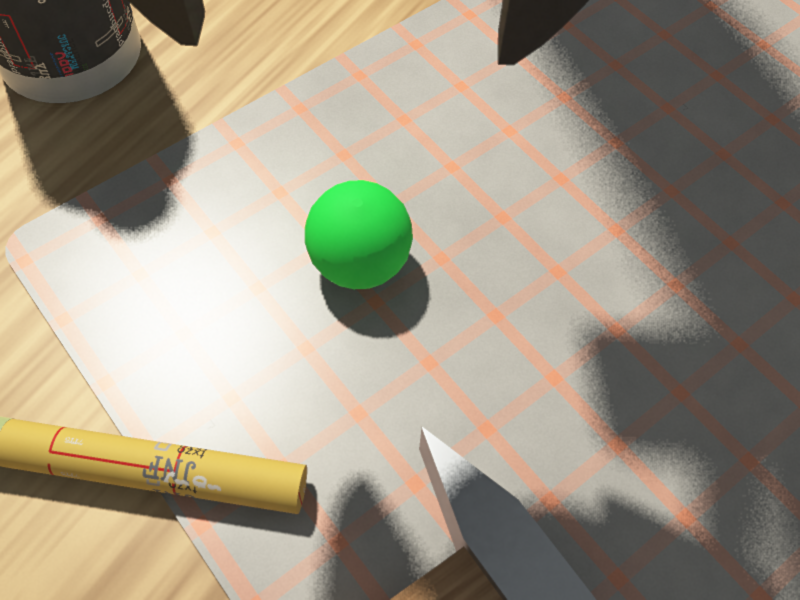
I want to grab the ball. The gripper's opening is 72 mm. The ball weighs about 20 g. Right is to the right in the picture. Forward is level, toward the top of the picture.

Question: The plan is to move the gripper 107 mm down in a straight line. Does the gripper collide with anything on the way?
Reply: No.
